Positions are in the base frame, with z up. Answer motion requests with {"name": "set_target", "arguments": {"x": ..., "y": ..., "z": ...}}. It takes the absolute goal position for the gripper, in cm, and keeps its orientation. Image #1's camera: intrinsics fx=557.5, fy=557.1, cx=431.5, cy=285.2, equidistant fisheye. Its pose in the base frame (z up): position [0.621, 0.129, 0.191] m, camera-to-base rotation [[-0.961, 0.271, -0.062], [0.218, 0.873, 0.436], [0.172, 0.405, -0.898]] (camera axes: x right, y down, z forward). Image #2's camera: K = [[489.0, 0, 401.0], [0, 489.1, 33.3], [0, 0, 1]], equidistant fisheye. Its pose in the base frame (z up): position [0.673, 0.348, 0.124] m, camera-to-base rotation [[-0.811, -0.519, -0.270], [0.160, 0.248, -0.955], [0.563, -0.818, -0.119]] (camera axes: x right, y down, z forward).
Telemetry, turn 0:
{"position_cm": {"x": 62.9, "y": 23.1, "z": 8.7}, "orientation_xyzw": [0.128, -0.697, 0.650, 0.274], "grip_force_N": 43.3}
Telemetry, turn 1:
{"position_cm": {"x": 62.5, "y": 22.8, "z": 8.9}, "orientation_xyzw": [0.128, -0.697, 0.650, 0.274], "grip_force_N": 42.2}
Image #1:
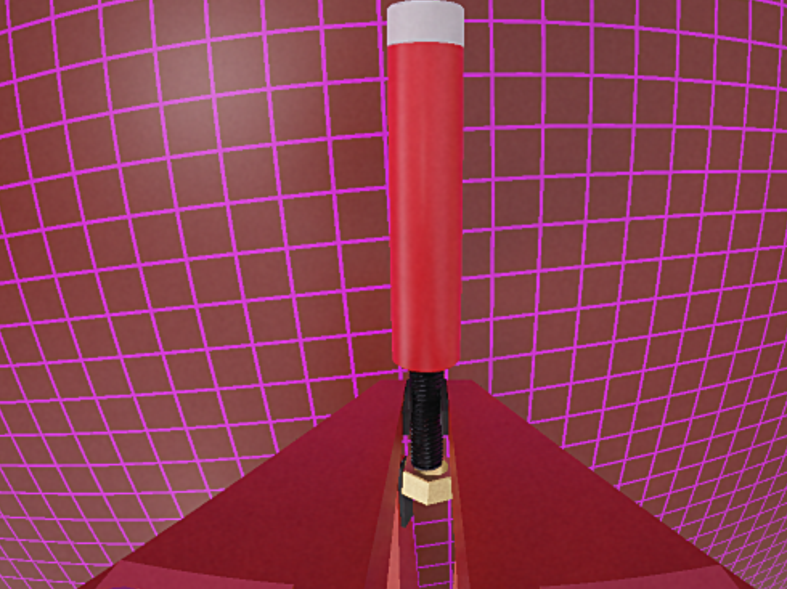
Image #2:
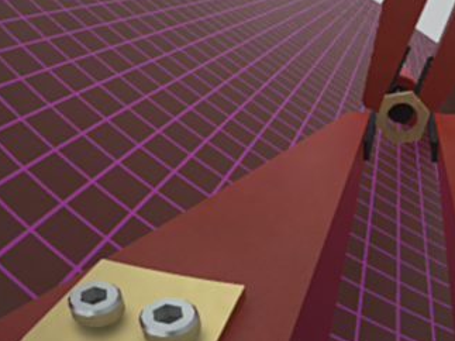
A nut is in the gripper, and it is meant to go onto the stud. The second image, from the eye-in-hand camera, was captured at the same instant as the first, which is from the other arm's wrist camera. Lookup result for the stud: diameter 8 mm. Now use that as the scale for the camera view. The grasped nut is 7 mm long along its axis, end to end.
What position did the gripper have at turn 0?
{"x": 62.9, "y": 23.1, "z": 8.7}

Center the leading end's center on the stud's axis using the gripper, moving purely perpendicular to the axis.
{"name": "set_target", "arguments": {"x": 62.6, "y": 22.8, "z": 9.0}}
